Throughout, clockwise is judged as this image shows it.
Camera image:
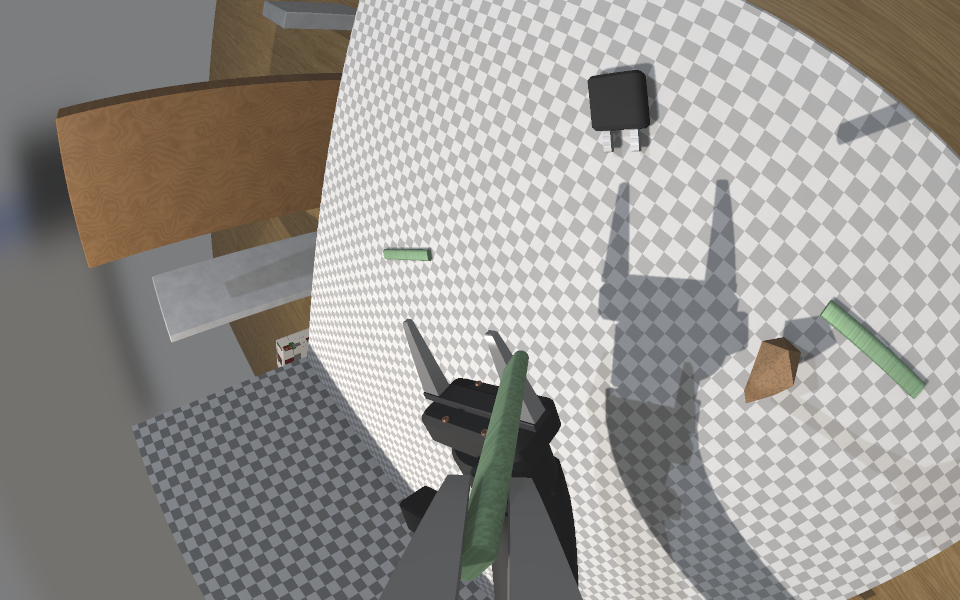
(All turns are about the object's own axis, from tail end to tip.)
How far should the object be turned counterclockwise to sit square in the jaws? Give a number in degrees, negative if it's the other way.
28

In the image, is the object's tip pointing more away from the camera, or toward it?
Away

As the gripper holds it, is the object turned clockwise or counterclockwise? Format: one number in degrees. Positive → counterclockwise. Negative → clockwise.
-28
